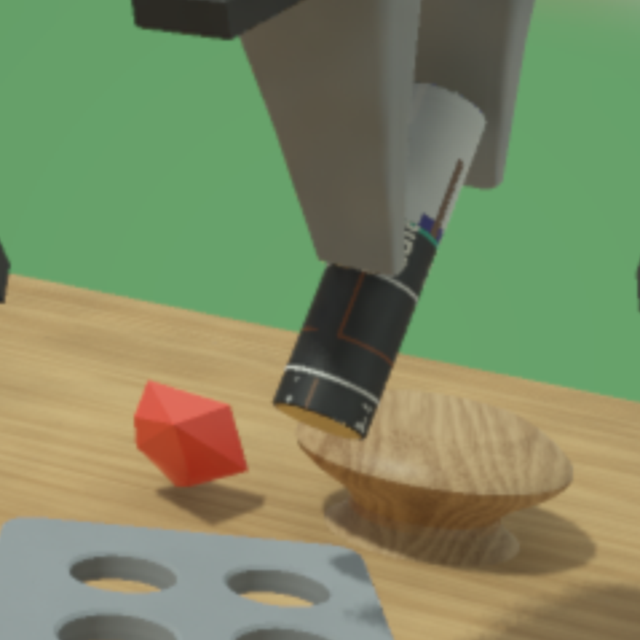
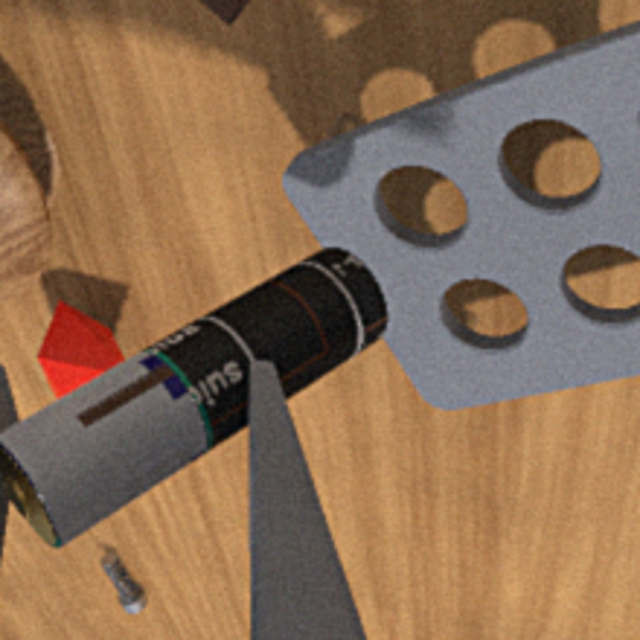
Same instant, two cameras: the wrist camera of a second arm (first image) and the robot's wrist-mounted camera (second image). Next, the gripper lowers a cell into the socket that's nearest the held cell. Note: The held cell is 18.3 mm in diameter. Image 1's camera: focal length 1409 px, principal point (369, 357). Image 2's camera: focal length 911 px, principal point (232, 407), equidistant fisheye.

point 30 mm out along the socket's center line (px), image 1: (301, 426)
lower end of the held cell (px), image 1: (318, 422)

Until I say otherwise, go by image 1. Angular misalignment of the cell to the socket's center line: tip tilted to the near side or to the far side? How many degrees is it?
near side, 23°

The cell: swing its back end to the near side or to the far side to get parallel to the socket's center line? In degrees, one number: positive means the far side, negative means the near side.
-23
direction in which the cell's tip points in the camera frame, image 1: [-0.35, 0.91, -0.21]

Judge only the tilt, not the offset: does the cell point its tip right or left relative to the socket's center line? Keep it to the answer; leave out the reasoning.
left
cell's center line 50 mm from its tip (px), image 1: (413, 176)

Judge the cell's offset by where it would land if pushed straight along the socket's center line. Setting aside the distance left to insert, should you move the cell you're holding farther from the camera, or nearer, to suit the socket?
Nearer

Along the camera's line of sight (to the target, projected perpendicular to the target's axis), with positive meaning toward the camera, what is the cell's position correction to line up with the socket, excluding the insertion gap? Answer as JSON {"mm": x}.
{"mm": 3}
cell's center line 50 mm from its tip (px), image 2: (107, 442)
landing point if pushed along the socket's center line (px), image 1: (295, 580)
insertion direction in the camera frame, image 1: [-0.14, 0.97, 0.19]
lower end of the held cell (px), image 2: (350, 294)
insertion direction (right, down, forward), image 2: [0.40, -0.69, 0.60]
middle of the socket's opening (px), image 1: (279, 584)
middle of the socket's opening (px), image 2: (419, 209)
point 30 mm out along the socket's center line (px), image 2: (373, 304)
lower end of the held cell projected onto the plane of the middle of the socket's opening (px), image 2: (398, 199)
